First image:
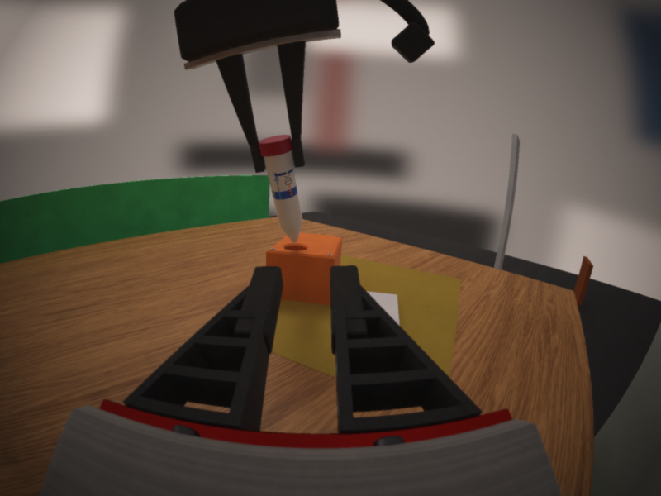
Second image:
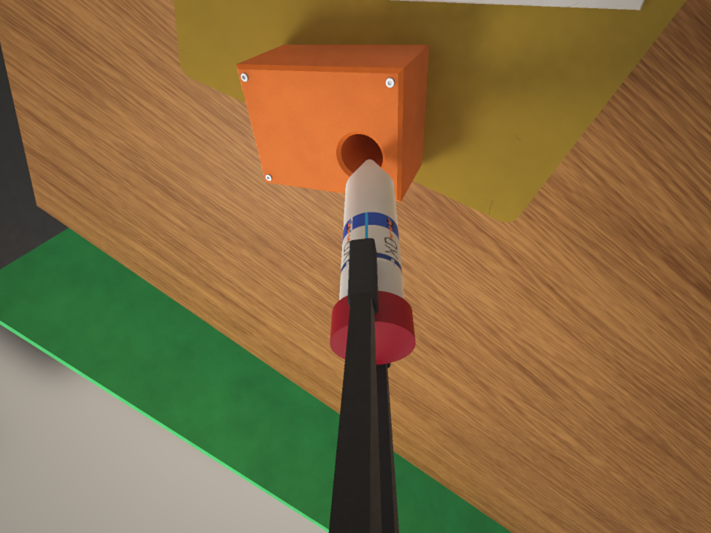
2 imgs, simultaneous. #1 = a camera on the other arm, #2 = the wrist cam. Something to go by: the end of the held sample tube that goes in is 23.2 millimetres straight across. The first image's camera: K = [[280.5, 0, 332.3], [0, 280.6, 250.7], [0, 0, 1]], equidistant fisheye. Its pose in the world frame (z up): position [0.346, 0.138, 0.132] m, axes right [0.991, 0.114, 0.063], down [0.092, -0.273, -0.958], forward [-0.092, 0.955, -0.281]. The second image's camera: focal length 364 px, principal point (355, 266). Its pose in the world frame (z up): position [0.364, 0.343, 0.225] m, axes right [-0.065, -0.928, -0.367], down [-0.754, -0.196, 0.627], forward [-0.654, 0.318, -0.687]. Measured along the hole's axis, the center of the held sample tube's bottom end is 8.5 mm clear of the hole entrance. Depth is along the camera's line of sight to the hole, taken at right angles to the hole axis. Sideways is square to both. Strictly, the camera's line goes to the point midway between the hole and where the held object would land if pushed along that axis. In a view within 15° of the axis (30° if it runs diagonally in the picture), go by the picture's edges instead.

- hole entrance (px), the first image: (295, 246)
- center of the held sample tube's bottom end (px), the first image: (294, 240)
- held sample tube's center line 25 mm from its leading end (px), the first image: (290, 219)
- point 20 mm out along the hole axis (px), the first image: (296, 228)
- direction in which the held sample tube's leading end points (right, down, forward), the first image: [0.11, 0.81, 0.58]
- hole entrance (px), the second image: (360, 157)
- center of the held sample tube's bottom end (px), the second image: (369, 164)
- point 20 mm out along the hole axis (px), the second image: (346, 174)
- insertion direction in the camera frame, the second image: [0.37, -0.63, 0.69]
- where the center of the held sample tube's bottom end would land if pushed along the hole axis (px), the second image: (375, 157)
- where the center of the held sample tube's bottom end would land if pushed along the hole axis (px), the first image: (294, 249)
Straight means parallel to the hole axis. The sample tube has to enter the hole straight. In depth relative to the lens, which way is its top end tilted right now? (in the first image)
Toward the lens
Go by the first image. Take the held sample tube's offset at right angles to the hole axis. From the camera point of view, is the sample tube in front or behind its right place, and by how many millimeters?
In front, 8.5 mm
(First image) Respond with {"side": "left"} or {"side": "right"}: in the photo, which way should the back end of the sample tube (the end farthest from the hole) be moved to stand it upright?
{"side": "right"}
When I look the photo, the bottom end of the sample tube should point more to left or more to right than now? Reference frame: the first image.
left
